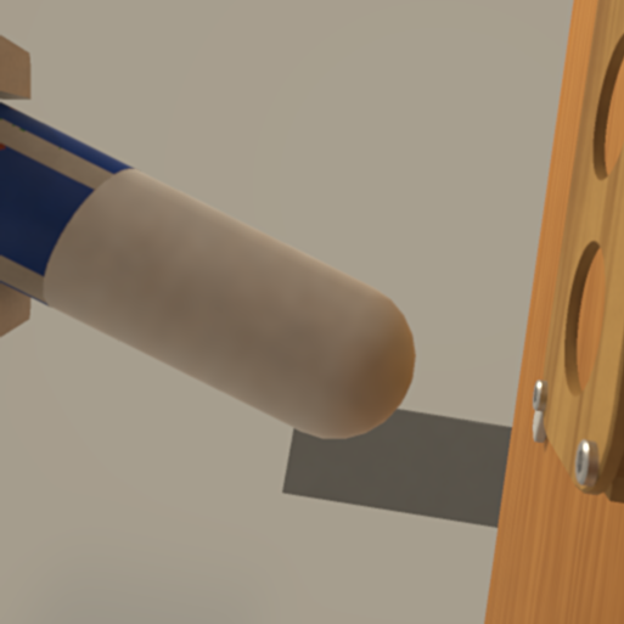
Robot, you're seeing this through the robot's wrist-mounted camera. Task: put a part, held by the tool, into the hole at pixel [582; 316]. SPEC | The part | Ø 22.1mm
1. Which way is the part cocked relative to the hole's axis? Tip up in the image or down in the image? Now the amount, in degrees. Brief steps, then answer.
Tip at (406, 390)
50 mm back along its center line: (93, 235)
If it were straight, that would be at (61, 335)
The difference has a component of 104.3 px up in the image
At about 7.2 px/mm, that's 104.3 / 7.2 = 14.5 mm
Its back end leans asin(14.5 / 50) = 17° that way, so its tip points down in the image
=> 17° down
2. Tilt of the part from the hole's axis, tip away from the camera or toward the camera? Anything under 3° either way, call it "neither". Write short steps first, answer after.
If it were straight, the part would be seen about 90° from end-on
It's seen about 85° from end-on
Its back end leans 90 - 85 = 5° toward the camera, so its tip points away from the camera
=> away
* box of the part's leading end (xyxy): [399, 376, 413, 405]
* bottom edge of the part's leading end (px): (399, 405)
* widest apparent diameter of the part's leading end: 32 px
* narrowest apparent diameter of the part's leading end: 3 px
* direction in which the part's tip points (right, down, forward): [0.90, 0.45, 0.00]
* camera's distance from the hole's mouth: 10.8 cm
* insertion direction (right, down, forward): [0.99, 0.16, 0.00]
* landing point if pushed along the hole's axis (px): (573, 417)
